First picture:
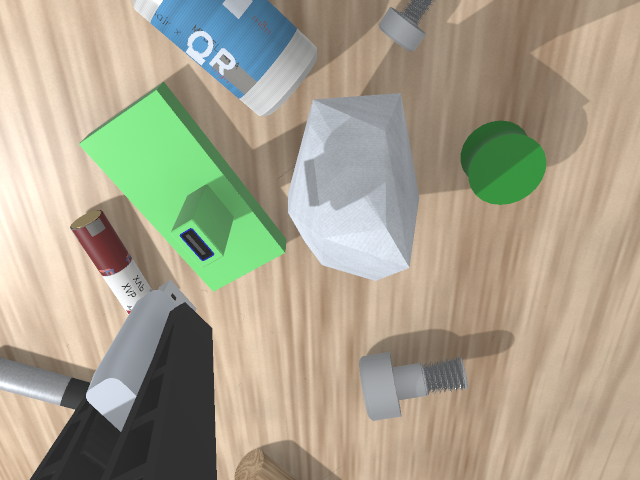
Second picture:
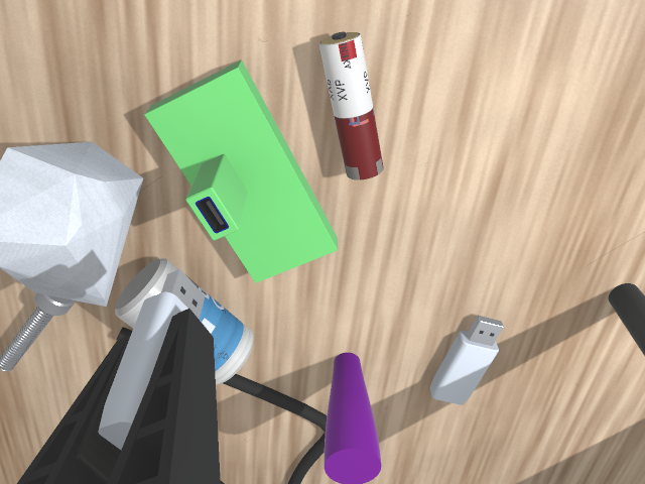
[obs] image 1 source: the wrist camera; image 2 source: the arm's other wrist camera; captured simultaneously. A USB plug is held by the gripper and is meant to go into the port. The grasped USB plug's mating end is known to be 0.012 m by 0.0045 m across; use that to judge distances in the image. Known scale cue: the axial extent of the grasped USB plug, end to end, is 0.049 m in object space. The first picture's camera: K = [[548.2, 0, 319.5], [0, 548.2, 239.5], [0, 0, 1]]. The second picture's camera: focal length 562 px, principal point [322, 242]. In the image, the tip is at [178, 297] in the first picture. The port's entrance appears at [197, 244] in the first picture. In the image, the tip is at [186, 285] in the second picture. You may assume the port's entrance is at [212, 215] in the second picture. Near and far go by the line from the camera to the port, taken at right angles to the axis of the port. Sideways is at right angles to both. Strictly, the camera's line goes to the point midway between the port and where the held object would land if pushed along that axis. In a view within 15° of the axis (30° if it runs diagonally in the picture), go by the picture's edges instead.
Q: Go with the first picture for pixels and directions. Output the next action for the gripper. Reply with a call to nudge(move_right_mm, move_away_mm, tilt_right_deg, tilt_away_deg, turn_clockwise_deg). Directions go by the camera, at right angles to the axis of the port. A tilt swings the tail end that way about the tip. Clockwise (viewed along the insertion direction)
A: nudge(0.0, 3.7, 3, 8, 2)

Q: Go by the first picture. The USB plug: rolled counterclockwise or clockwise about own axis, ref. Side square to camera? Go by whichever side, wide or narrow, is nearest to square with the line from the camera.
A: Clockwise

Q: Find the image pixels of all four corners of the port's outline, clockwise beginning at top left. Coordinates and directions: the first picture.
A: [180, 235], [191, 228], [213, 254], [202, 260]

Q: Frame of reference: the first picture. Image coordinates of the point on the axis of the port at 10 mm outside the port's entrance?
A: [191, 260]

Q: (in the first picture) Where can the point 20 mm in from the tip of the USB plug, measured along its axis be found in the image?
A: [161, 335]

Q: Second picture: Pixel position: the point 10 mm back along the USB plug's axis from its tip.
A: [178, 310]

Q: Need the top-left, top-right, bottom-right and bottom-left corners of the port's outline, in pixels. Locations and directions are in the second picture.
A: [196, 203], [208, 197], [228, 227], [215, 232]

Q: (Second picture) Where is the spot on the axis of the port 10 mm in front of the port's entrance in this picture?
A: [207, 230]

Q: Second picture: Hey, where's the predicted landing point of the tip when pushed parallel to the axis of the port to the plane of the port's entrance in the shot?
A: [208, 223]

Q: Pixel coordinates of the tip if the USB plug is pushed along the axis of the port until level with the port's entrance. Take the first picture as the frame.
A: [200, 236]

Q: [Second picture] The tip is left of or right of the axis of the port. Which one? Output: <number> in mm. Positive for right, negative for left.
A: 0
